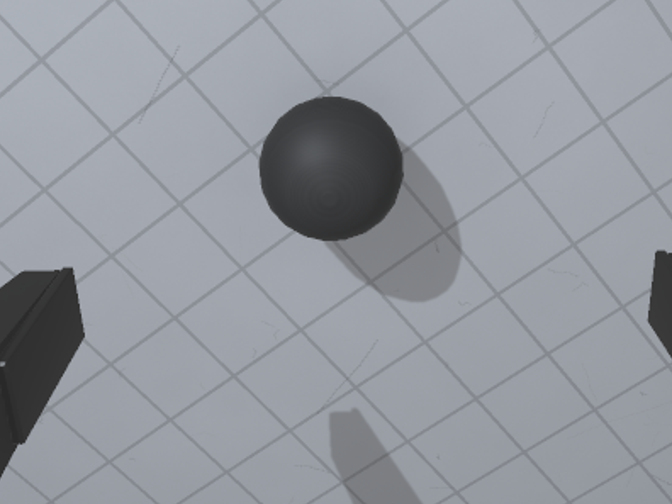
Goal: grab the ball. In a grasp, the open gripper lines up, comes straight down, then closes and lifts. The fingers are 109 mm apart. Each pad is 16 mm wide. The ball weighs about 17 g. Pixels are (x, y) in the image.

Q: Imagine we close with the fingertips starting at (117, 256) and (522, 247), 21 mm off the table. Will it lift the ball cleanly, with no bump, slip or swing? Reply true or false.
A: false
